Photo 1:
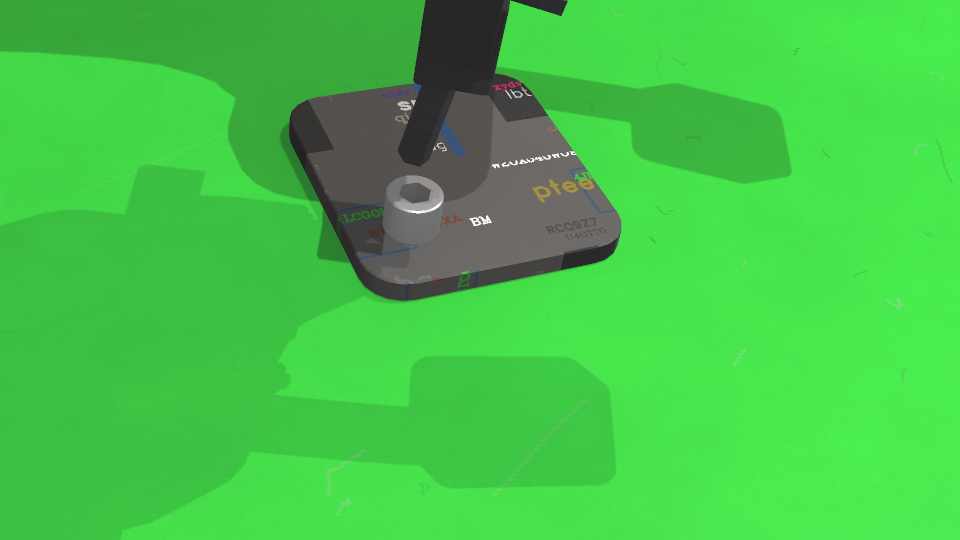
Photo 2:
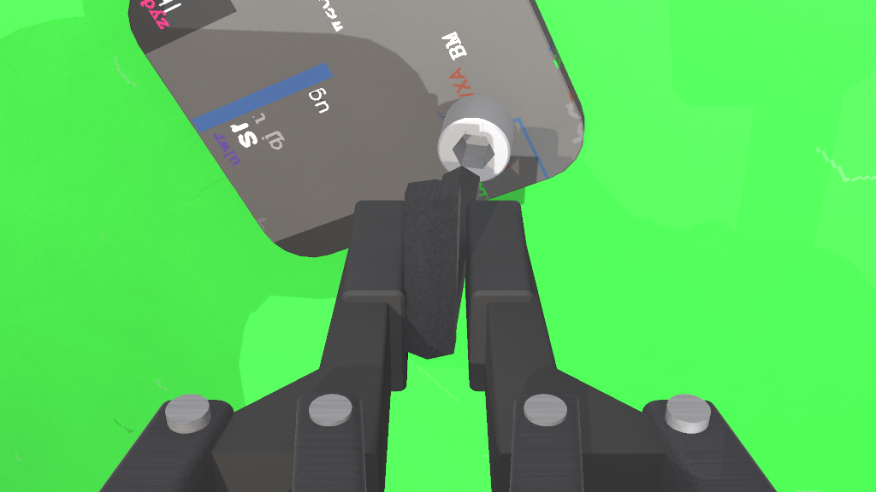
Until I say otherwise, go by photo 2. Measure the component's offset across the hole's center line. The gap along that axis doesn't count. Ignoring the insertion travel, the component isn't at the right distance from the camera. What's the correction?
Bring it closer to the camera.

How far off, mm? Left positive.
0.9 mm

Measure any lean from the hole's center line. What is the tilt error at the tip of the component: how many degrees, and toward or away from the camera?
11° away from the camera
